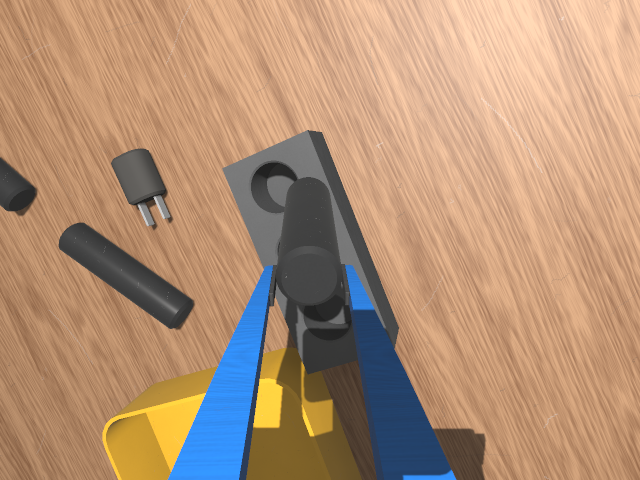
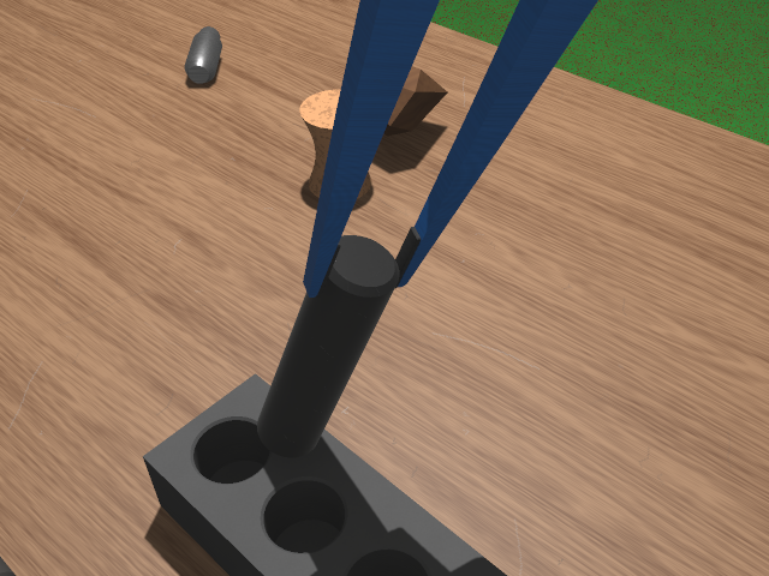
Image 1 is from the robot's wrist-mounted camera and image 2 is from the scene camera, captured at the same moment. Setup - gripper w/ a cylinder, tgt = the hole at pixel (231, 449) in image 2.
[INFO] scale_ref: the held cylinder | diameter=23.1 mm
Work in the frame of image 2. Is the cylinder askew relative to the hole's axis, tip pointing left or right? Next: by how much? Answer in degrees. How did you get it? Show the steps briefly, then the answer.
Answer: Tip at (287, 431)
50 mm back along its center line: (322, 352)
If it were straight, that would be at (273, 338)
The difference has a component of 44.4 px right
At about 3.16 px/mm, that's 44.4 / 3.16 = 14.1 mm
Its rear end leans asin(14.1 / 50) = 16° that way, so its tip points left
Answer: Left, 16 degrees
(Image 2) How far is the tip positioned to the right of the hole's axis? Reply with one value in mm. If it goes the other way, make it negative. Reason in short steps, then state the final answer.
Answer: Tip at (287, 431), hole at (231, 449)
Gap along the axis ≈ 4.2 mm
Pushed straight in, it lands at (288, 438)
Its miss has a component of 57.8 px right
Scale that way ≈ 2.8 px/mm
Offset = 57.8 / 2.8 = 20.6 mm
Answer: 20.6
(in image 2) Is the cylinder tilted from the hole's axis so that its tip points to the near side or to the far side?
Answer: Far side
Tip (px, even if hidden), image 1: (308, 197)
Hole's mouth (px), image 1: (274, 188)
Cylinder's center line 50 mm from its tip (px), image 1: (308, 232)
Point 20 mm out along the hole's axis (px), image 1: (261, 191)
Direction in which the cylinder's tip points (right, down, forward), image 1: [-0.03, -0.38, 0.93]
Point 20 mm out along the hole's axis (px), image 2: (223, 415)
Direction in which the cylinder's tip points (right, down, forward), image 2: [-0.31, 0.63, 0.71]
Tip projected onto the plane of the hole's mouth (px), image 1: (310, 196)
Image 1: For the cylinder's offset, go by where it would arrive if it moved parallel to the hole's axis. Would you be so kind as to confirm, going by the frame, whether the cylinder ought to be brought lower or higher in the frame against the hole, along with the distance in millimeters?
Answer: Higher, 10.1 mm
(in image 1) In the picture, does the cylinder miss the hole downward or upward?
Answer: It misses downward in the picture.
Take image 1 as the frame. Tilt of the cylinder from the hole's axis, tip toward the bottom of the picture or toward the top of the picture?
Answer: Up
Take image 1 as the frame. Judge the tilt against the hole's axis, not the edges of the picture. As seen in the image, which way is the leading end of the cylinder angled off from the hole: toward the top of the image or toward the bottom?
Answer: top
